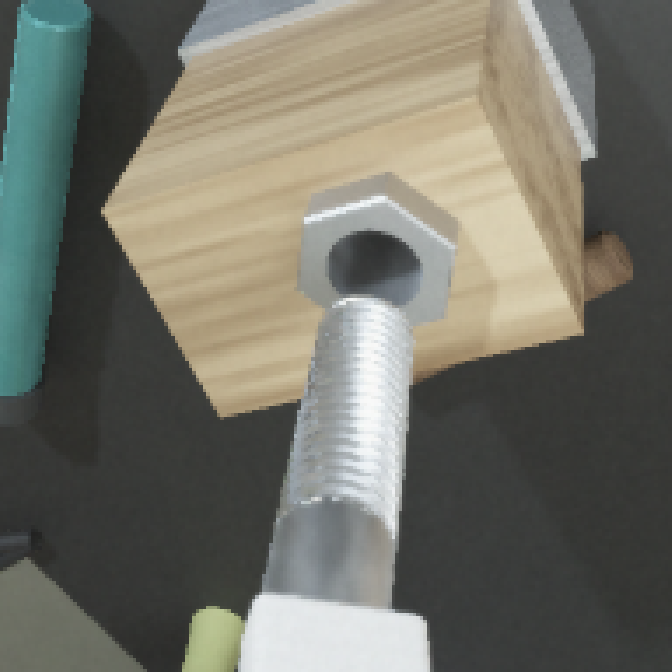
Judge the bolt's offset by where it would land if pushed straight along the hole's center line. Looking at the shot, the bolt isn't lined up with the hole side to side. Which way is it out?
Right
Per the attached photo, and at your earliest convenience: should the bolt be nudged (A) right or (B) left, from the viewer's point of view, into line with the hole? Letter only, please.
B
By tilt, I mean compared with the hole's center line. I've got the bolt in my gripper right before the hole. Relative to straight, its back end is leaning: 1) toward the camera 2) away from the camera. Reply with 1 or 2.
1
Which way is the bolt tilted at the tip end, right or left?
Left
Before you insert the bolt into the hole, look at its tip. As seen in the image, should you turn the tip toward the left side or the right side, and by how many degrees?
The right side, 2 degrees
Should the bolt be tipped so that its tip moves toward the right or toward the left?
Its tip should move toward the right.
